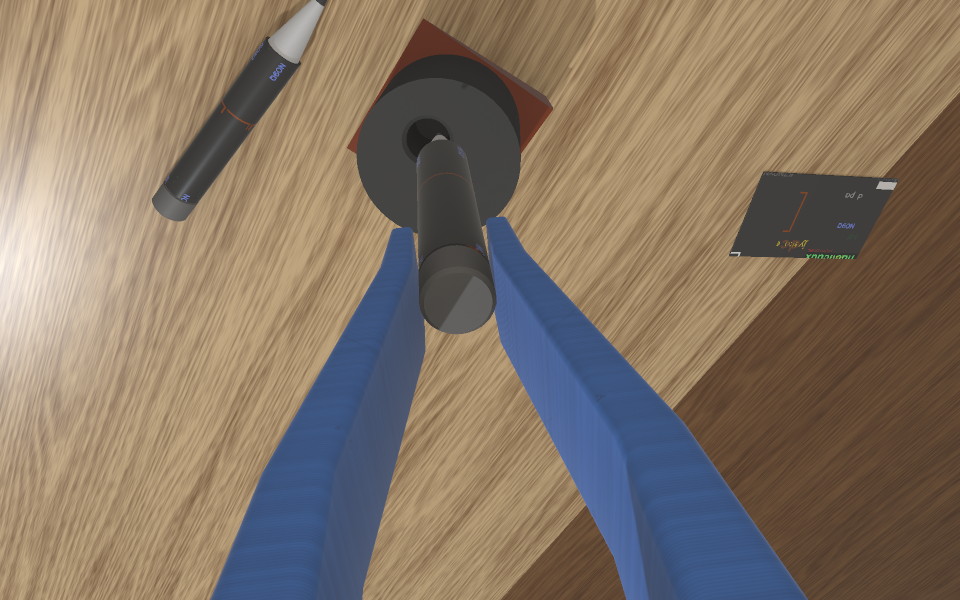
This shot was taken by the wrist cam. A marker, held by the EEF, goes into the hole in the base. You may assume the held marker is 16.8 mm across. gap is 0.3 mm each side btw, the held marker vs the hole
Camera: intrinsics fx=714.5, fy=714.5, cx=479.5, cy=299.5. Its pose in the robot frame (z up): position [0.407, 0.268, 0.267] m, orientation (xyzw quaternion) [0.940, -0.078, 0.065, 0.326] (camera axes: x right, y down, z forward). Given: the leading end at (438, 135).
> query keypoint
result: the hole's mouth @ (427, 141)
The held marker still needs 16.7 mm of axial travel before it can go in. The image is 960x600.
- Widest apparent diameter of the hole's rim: 45 px
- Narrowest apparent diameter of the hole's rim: 42 px
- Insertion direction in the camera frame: [0.04, -0.49, 0.87]
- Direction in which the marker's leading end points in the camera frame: [-0.08, -0.49, 0.87]
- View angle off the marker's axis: 16°
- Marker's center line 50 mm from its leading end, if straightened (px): (424, 181)
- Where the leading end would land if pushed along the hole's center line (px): (442, 122)
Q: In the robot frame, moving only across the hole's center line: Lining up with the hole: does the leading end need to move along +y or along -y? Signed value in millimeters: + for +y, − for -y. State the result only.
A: -6.7
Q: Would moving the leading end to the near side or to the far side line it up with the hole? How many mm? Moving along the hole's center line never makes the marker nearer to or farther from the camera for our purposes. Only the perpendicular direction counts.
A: Far side, 9.1 mm
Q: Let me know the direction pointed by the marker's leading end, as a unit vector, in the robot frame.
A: [0.07, -0.16, -0.99]
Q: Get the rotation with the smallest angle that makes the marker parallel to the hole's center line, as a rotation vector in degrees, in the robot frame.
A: [-1, -7, 1]
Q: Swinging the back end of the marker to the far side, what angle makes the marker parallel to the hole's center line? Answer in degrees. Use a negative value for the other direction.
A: 3
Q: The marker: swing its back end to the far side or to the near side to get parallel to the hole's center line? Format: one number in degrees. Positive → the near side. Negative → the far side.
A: -3
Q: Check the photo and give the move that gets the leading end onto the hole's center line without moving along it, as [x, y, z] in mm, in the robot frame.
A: [-6.9, -6.7, -0.2]
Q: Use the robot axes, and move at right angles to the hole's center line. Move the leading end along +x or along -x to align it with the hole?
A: -x
